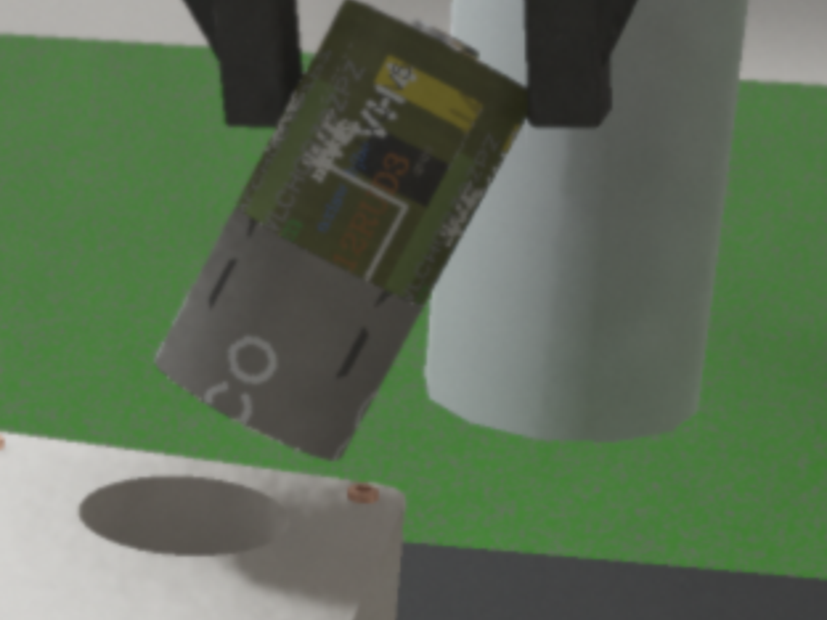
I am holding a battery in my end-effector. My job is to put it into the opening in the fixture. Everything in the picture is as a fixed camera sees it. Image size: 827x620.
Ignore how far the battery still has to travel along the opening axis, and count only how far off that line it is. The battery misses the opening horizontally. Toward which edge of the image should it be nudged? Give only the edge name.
left
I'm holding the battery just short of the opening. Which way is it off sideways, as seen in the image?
Right.
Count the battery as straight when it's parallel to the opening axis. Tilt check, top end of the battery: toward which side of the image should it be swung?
Left
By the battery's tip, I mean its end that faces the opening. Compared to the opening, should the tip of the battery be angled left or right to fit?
Right.
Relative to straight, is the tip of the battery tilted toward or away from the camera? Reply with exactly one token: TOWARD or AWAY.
TOWARD
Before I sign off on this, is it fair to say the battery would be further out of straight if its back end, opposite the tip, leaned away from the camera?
Yes
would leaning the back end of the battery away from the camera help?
no
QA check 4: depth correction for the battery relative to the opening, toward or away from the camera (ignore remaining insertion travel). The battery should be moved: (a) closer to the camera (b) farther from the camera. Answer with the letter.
b
